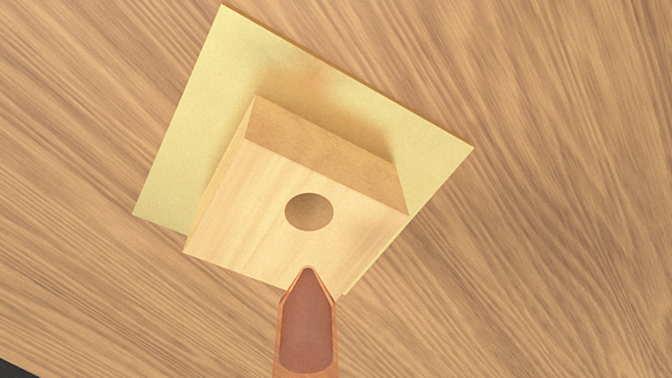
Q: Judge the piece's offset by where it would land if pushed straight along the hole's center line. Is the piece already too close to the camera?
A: No
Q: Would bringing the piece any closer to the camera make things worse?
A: No
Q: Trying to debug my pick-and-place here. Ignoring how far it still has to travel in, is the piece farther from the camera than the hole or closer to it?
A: Farther
